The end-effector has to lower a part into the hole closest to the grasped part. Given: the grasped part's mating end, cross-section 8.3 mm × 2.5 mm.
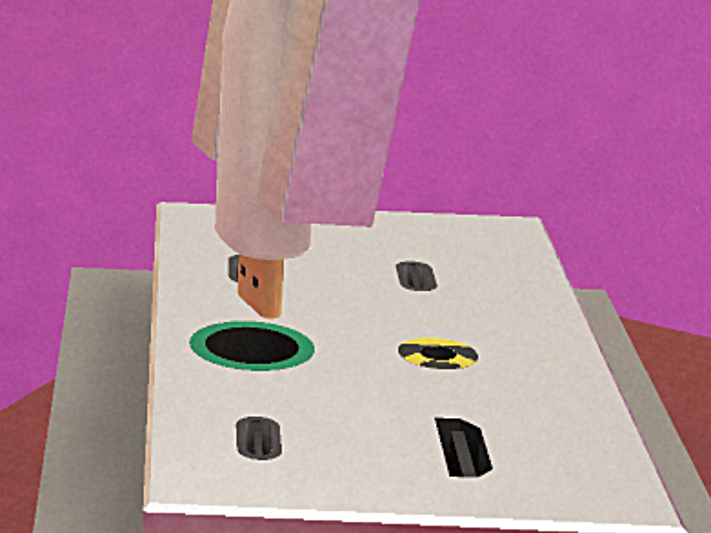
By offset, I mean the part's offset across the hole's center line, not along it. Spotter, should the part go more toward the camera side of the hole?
No
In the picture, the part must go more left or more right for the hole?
More right
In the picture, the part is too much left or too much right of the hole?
Too much left
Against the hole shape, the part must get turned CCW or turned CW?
CW
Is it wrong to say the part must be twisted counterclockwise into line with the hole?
Yes
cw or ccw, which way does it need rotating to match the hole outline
cw
